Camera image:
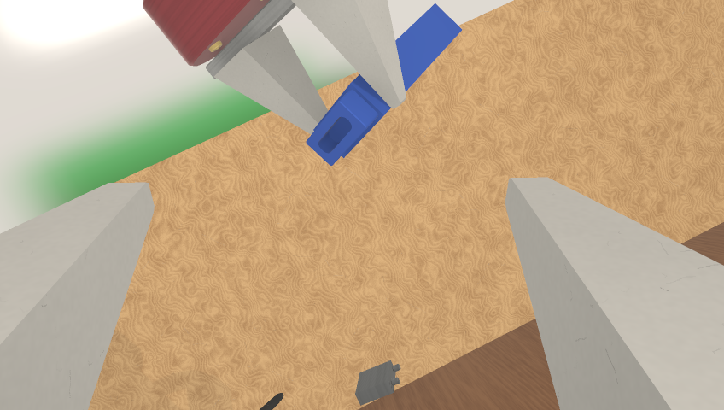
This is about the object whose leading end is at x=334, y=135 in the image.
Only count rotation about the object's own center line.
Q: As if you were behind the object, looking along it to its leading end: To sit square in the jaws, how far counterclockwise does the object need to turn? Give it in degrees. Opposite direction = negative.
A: 12
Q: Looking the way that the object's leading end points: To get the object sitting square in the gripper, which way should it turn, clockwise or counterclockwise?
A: counterclockwise
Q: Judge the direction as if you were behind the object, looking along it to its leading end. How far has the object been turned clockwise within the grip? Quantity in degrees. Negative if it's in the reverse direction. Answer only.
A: 12
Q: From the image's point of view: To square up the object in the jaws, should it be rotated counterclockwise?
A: no
